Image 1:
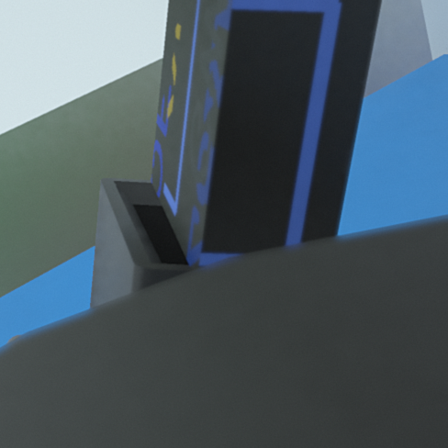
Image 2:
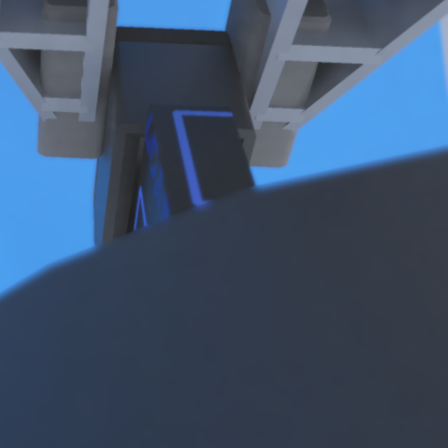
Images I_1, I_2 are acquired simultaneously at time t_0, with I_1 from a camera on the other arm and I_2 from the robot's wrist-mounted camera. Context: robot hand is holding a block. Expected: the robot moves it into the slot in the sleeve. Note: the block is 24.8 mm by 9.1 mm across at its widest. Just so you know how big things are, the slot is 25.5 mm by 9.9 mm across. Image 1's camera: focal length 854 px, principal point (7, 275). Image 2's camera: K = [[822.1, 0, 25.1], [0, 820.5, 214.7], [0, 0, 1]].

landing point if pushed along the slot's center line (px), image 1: (223, 239)

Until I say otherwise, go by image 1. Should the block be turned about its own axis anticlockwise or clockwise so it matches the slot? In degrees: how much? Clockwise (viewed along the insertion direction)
0.0°
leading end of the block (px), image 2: (174, 192)
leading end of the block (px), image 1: (224, 226)

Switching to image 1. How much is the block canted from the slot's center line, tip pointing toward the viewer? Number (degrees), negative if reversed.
-4.5
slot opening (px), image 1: (204, 218)
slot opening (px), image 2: (167, 227)
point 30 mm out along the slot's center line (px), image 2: (191, 425)
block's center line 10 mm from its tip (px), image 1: (241, 107)
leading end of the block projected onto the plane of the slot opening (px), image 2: (173, 186)
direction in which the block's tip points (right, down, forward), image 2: [0.03, -0.61, 0.79]

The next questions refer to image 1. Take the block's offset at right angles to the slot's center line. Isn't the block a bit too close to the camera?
Yes

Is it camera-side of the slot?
Yes.

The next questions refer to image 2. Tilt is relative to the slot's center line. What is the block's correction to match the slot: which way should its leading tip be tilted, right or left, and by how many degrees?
Right, 2.1 degrees
